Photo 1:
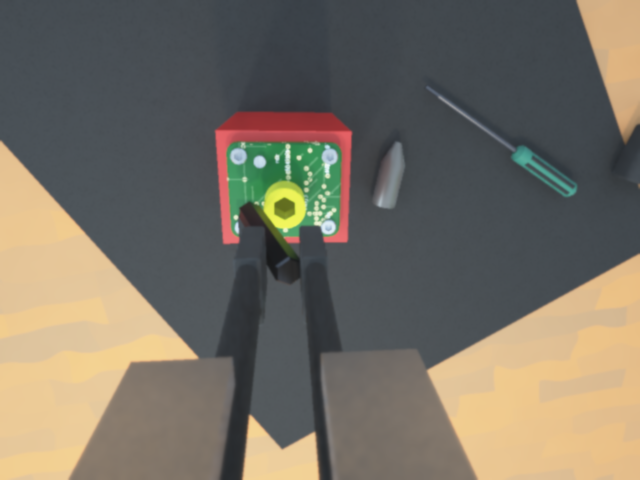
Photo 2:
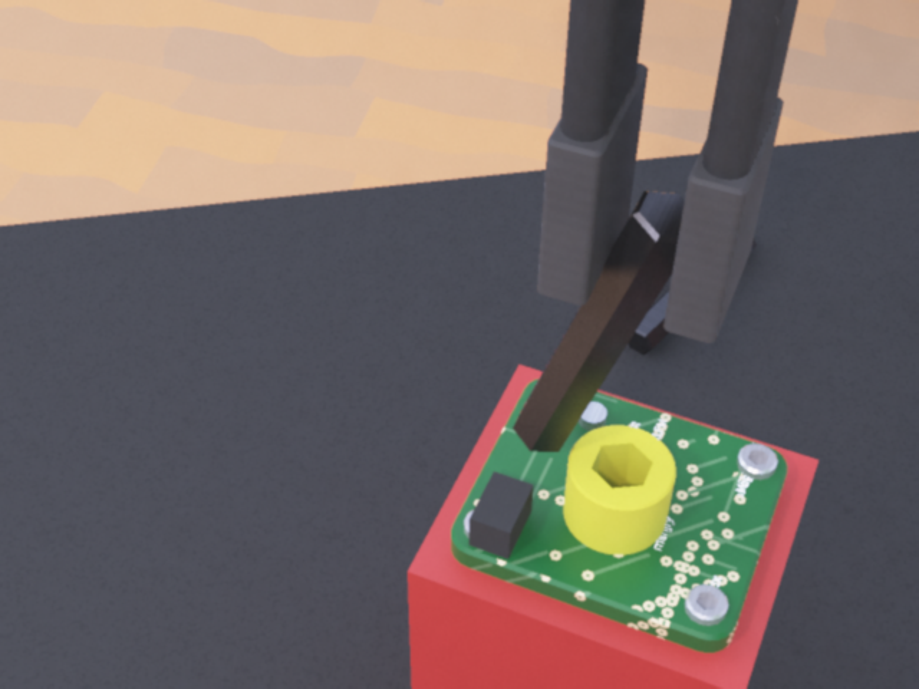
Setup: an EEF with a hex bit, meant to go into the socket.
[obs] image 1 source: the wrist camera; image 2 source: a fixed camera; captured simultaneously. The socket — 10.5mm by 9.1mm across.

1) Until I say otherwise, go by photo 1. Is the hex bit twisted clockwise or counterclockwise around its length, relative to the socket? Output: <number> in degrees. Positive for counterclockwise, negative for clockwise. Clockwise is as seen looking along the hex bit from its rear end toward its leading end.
1

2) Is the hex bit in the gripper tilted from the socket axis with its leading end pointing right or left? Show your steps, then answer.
Leading end at (249, 211)
50 mm back along its center line: (282, 261)
If it were straight, that would be at (237, 258)
The difference has a component of 44.9 px right
At about 3.19 px/mm, that's 44.9 / 3.19 = 14.1 mm
Its rear end leans asin(14.1 / 50) = 16° that way, so its leading end points left
=> left

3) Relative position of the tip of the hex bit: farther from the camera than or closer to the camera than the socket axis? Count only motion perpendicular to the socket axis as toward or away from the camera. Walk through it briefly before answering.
Photo 1: leading end at (249, 211), socket at (284, 208)
Photo 2: leading end at (539, 431), socket at (622, 465)
Let g be the gap along the axis, d the offset away from photo 1's camera, and s the offset to the right in photo 1
s ≈ -14.3 mm
In photo 1 it looks 1.6 mm out along the axis: 0.28 g + 0.95 d + 0.13 s = 1.6
In photo 2 it looks 3.4 mm out along the axis: 0.62 g - 0.73 d - 0.28 s = 3.4
Solving: g = 2.5 mm, d = 2.9 mm
=> farther

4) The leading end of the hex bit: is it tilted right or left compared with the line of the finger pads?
left

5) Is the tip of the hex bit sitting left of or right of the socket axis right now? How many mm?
left, 14.3 mm
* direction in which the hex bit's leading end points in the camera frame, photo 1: [-0.36, -0.39, 0.85]
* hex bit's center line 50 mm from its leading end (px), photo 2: (647, 251)
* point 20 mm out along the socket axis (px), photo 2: (634, 385)
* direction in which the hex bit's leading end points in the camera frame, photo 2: [-0.25, 0.55, 0.80]
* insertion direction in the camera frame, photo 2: [-0.01, 0.68, 0.73]
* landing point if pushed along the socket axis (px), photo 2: (539, 440)
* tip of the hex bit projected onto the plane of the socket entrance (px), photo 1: (250, 210)

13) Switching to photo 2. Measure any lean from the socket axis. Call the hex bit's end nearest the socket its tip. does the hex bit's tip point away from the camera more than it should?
yes

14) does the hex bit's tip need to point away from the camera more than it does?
no

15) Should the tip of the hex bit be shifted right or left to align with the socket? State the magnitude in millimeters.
right, 14.2 mm
